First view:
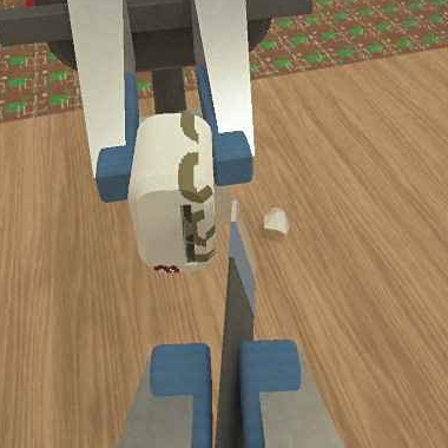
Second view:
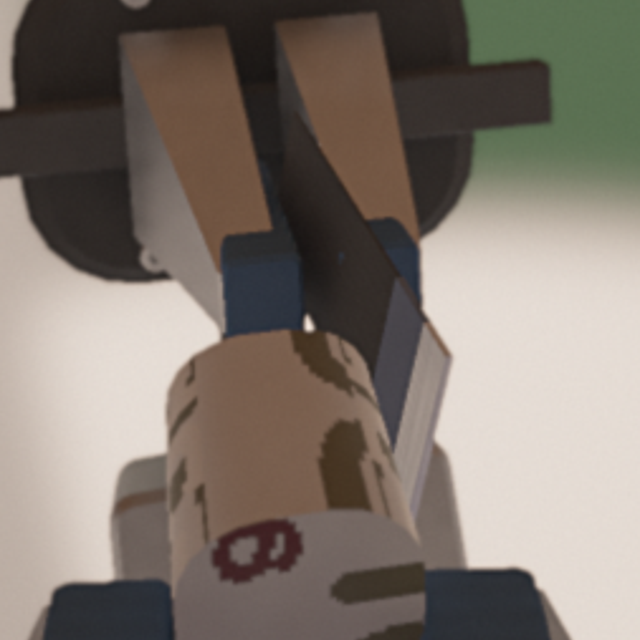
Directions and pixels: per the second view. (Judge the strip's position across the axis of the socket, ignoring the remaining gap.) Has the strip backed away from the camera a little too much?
Yes

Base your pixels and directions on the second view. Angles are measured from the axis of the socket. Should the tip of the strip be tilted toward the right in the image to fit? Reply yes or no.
no

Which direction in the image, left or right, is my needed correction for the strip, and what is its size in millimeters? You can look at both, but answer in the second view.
Left, 9 mm

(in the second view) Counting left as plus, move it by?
9 mm
